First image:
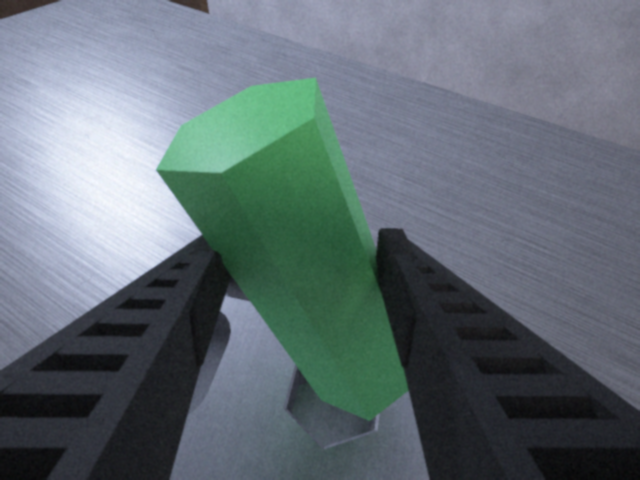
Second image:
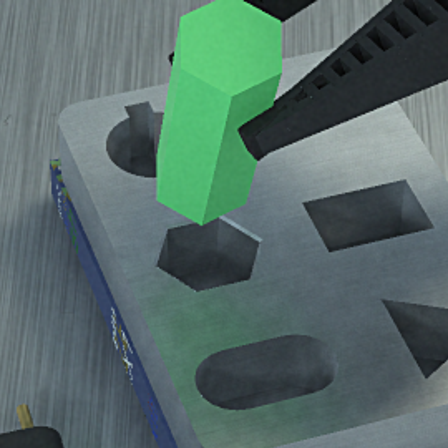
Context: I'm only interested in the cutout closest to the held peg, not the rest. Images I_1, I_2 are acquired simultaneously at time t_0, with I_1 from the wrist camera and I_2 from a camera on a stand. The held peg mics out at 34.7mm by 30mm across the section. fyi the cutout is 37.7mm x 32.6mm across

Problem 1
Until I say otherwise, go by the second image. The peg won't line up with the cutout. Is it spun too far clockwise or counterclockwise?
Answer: It's spun 13° too far counterclockwise.

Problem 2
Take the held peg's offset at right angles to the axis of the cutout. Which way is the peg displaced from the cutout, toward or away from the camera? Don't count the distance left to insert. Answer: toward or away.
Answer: away

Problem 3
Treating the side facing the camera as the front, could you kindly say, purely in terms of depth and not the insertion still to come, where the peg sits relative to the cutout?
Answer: Behind it

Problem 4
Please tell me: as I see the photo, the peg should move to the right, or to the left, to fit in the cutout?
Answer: To the right

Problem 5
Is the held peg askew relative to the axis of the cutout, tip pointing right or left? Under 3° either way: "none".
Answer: Left

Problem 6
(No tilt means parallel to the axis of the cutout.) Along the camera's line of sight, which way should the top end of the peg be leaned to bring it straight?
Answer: Away from the camera

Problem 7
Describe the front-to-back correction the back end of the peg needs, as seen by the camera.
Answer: Leaning away from the camera

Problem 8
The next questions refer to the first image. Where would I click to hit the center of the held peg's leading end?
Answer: [365, 367]

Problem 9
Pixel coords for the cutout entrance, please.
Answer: [334, 392]

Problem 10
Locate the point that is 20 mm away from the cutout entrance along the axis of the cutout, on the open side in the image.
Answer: [338, 370]

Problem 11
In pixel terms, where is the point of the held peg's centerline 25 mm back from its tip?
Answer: [342, 322]

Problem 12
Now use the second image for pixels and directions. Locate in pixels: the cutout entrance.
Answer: [208, 251]

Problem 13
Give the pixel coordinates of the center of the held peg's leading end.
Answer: [201, 178]

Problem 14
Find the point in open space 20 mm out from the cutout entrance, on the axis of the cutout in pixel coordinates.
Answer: [208, 208]

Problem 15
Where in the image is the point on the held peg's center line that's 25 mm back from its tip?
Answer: [208, 144]

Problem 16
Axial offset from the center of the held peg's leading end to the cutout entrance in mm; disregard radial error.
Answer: 26.5 mm

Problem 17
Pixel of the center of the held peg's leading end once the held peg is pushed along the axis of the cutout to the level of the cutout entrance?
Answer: [200, 236]

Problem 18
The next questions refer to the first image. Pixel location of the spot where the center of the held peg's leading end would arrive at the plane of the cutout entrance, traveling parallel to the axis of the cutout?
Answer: [356, 397]
